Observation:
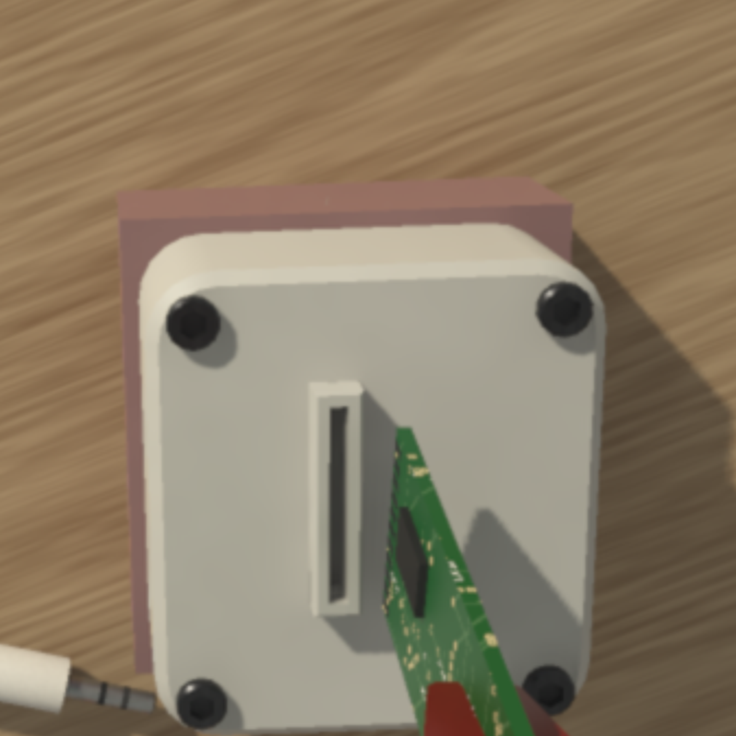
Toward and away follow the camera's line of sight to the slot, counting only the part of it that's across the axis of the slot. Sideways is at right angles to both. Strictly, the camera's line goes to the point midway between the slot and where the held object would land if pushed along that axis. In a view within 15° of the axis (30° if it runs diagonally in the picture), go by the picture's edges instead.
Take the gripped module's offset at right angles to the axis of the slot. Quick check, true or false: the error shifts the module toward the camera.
False
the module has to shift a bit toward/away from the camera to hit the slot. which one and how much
toward, 3.4 mm
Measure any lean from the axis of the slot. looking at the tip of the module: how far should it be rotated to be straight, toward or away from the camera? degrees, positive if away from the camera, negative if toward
+8°
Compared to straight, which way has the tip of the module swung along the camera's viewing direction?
Toward the camera
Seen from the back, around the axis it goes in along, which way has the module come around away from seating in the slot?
Clockwise
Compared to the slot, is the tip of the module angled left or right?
Right.
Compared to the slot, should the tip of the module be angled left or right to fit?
Left.
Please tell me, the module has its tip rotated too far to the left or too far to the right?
Too far to the right.
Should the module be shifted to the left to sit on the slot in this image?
Yes
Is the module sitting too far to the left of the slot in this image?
No
